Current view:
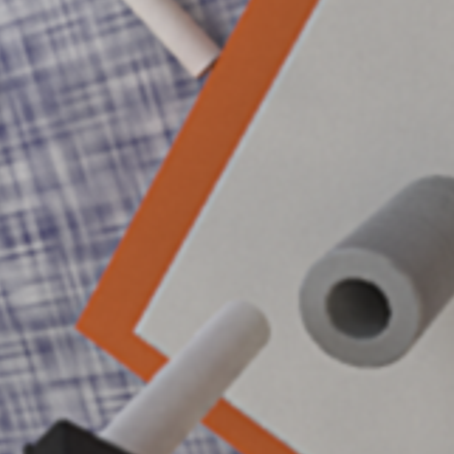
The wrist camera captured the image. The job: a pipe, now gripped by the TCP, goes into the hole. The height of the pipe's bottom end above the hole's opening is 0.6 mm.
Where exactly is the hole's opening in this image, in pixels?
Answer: (358, 309)
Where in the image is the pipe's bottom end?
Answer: (243, 326)
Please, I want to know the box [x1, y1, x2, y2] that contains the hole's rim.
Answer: [326, 278, 390, 340]
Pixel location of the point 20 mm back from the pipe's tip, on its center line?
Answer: (175, 400)
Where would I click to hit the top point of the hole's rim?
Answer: (360, 278)
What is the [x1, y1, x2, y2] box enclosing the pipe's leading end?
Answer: [217, 300, 270, 351]
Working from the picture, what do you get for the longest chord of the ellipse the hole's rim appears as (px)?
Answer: 68
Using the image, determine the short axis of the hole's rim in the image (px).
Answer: 59
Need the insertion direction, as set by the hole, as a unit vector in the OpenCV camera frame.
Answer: [0.53, -0.19, 0.83]
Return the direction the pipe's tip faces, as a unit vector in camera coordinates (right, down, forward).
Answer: [0.54, -0.31, 0.78]
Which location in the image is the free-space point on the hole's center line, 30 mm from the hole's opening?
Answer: (271, 397)
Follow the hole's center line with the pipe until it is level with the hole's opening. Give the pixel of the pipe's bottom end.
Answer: (245, 324)
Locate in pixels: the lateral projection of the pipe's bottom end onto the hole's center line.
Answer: (356, 311)
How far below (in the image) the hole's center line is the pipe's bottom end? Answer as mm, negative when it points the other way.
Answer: +4.8
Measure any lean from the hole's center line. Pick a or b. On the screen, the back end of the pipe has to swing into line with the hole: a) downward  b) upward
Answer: b
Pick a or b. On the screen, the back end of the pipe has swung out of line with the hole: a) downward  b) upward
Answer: a
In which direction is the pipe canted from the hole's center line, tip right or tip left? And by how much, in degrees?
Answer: 1 degree right
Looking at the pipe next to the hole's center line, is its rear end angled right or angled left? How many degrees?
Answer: 1 degree left
